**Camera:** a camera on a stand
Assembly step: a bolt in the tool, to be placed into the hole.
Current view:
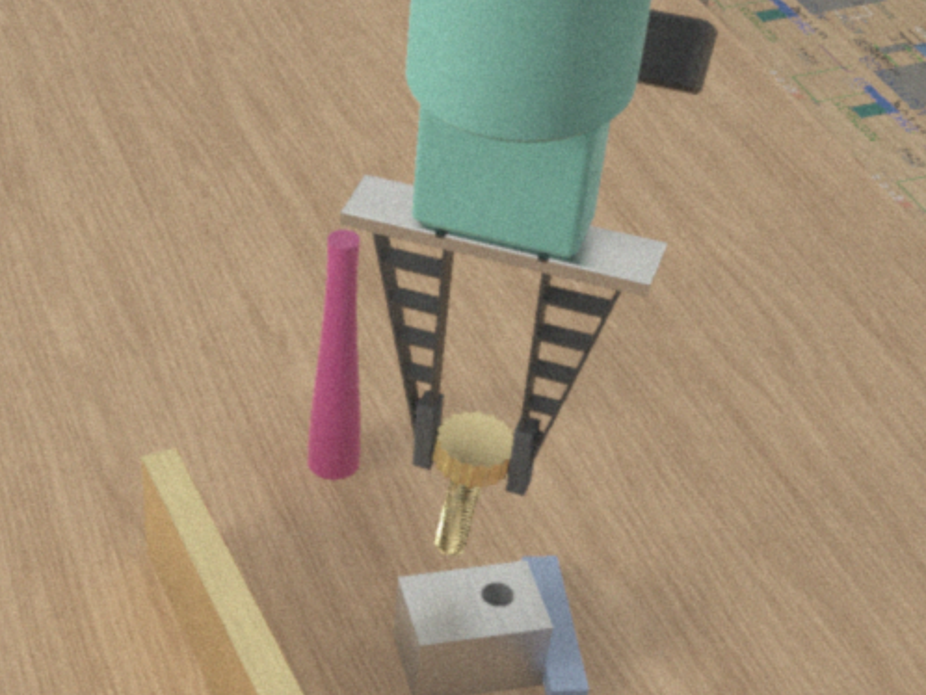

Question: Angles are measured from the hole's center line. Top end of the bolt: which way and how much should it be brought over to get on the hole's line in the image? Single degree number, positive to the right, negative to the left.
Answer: -5°
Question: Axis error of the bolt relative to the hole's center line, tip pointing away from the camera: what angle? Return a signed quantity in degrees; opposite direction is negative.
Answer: +1
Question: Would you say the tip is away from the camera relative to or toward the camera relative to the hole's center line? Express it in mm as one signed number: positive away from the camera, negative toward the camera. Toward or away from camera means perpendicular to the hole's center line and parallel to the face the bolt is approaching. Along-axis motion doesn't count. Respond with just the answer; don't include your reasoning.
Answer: +3.8
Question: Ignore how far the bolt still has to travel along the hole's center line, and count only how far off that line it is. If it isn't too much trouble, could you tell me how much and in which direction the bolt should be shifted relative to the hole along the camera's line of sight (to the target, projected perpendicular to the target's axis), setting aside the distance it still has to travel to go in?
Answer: 3.8 mm toward the camera
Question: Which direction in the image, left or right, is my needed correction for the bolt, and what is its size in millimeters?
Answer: Right, 20.8 mm
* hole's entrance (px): [497, 594]
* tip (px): [450, 545]
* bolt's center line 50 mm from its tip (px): [472, 455]
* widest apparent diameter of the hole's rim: 34 px
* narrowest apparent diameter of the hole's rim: 24 px
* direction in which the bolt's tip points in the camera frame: [-0.05, 0.66, 0.75]
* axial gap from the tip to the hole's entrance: 20.1 mm
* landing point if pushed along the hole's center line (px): [445, 580]
